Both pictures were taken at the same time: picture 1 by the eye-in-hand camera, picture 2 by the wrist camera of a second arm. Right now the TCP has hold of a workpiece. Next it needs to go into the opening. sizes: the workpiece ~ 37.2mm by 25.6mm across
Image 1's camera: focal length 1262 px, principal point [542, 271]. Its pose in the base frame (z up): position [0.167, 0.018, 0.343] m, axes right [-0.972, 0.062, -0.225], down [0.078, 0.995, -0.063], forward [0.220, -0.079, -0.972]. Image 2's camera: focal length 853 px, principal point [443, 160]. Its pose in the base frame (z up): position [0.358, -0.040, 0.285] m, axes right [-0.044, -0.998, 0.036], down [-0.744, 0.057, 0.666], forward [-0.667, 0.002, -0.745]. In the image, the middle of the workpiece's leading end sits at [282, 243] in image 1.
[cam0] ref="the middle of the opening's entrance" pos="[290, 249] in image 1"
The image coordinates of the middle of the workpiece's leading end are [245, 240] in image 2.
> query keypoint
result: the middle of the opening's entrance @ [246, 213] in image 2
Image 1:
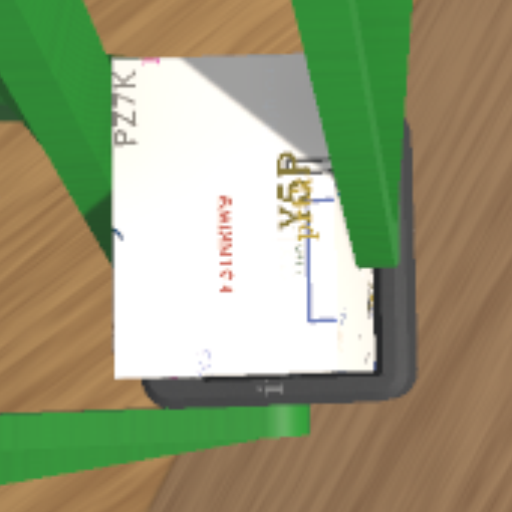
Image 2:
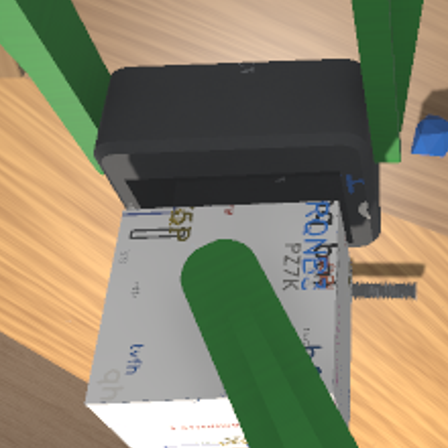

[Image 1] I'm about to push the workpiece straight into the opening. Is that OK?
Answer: Yes. It's lined up and straight, so push it straight in.
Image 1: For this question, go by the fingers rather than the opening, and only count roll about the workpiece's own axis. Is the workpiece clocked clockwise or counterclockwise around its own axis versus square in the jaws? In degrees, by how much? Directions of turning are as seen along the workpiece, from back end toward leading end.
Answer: 0°
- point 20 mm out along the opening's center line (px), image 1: [262, 235]
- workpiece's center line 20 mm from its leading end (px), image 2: [235, 341]
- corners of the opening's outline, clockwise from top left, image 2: [124, 179], [339, 170], [353, 242], [165, 250]
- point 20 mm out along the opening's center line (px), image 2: [237, 310]
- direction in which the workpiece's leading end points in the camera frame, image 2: [-0.05, -0.82, 0.57]
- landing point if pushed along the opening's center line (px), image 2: [248, 213]
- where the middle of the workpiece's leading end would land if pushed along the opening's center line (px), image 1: [290, 247]
